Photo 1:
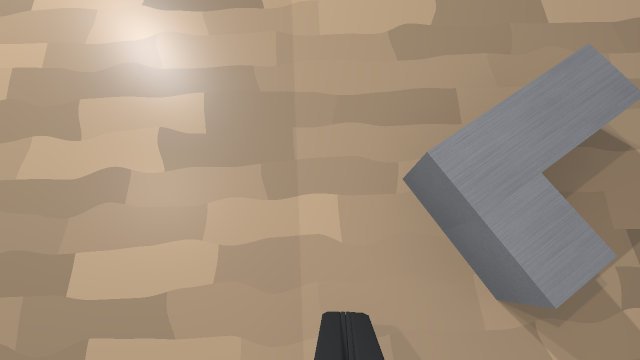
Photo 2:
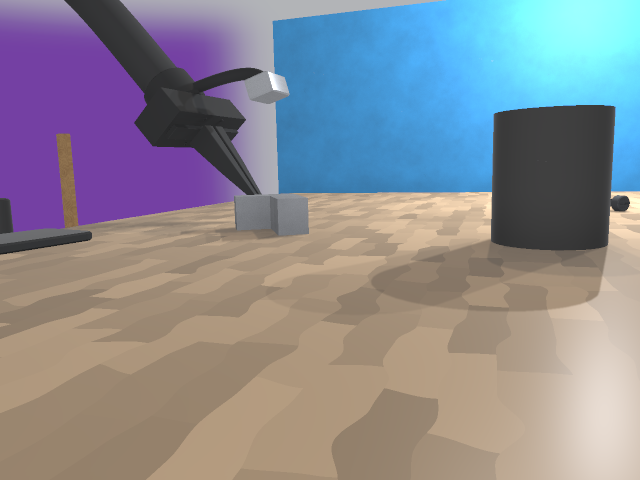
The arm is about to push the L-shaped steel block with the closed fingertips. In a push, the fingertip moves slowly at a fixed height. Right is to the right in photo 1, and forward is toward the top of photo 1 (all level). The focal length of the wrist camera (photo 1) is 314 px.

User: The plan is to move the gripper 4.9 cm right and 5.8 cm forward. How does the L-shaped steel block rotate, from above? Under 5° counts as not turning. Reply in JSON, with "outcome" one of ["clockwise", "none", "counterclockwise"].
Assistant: {"outcome": "clockwise"}

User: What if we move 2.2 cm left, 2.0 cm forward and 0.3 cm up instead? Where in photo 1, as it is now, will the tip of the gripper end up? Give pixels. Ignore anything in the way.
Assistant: (279, 254)
